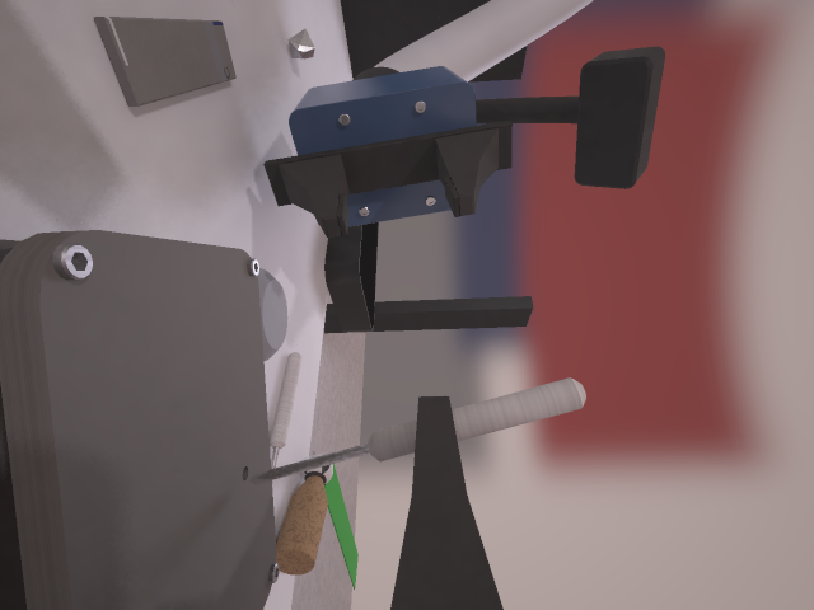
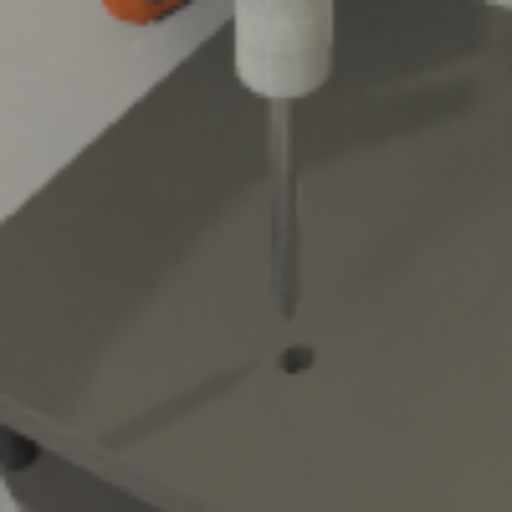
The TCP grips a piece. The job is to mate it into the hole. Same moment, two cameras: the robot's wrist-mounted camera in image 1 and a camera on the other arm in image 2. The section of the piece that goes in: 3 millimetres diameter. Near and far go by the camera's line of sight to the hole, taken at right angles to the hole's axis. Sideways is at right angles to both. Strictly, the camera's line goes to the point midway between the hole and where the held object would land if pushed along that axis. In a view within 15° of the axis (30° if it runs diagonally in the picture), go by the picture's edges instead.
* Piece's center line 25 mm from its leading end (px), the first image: (338, 456)
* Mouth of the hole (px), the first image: (245, 473)

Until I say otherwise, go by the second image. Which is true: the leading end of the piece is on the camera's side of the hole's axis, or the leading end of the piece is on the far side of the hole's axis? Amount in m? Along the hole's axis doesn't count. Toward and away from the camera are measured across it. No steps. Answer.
0.0015 m to the far side
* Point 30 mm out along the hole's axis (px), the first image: (347, 471)
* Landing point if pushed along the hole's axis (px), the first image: (243, 478)
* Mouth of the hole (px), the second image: (296, 359)
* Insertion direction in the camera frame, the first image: [-1.00, 0.04, 0.04]
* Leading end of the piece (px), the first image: (257, 478)
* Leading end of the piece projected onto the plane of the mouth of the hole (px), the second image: (297, 348)
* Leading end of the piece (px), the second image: (287, 320)
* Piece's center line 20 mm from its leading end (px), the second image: (285, 190)

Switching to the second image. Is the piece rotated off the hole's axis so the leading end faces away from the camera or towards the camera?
Away

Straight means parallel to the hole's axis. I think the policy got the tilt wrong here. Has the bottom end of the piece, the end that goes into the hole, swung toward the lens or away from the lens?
away
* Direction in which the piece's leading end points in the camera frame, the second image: [-0.11, 0.72, 0.69]
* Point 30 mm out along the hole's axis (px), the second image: (220, 138)

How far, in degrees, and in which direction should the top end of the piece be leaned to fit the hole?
11.1° to the left

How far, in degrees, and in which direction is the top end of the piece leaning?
11.1° to the right
